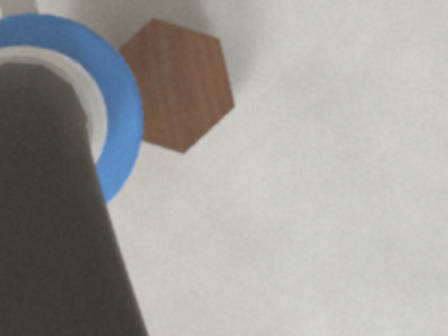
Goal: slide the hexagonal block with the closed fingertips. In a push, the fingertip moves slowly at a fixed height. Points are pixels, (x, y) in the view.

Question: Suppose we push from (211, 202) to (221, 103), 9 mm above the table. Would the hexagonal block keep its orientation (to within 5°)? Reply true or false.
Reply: false
